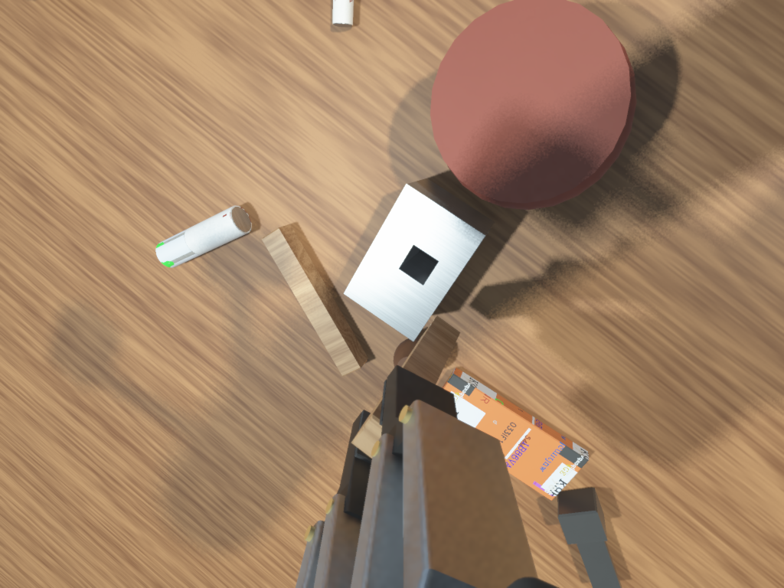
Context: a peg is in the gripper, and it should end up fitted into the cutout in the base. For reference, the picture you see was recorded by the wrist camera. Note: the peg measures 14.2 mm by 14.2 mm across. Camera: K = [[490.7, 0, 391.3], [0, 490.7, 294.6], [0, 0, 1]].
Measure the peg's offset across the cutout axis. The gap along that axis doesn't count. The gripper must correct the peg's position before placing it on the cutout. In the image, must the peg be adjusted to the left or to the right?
To the left
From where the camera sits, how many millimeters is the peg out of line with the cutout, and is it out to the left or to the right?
12.4 mm, to the right
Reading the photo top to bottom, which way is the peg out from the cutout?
Toward the bottom
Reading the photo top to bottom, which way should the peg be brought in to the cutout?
Toward the top
